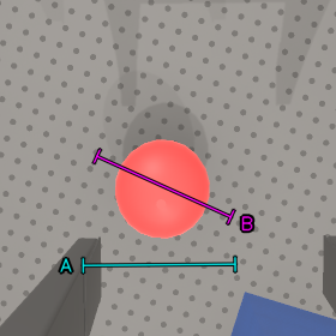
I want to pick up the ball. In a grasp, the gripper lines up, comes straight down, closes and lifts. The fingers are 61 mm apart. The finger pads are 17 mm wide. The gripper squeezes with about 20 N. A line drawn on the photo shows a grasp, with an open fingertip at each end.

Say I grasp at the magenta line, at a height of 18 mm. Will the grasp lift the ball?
Yes
